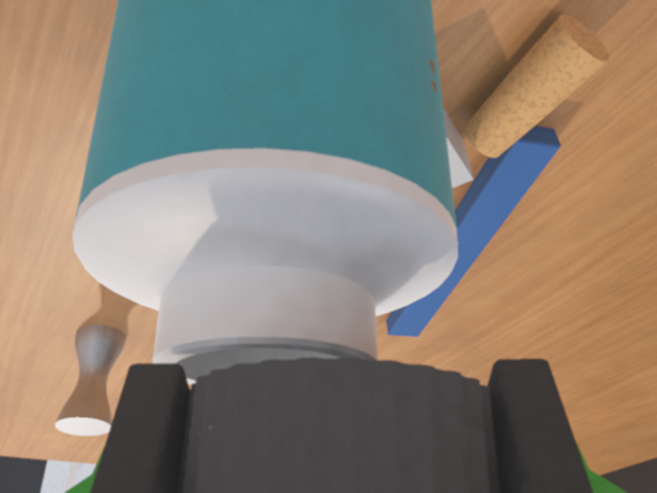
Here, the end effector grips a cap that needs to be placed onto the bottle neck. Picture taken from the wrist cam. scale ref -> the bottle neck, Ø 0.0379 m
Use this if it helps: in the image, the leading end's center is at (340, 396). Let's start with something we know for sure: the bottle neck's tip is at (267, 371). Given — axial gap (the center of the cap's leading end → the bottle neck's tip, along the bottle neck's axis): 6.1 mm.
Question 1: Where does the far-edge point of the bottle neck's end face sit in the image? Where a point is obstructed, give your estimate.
(271, 391)

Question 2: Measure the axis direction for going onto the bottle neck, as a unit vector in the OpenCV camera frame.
[-0.01, -0.91, 0.42]

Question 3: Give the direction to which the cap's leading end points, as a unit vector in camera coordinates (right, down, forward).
[0.03, -0.90, 0.44]

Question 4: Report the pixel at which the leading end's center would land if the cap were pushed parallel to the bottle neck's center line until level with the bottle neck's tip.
(339, 356)

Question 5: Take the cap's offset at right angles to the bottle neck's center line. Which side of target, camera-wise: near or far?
Near.

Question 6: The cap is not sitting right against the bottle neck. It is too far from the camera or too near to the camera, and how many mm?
Too near to the camera, by 10.7 mm.

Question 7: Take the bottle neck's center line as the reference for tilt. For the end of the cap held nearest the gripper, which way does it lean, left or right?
left

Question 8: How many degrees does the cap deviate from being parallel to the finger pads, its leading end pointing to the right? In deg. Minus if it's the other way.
2

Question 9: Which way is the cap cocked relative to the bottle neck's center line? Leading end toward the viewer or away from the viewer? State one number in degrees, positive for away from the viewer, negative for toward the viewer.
1
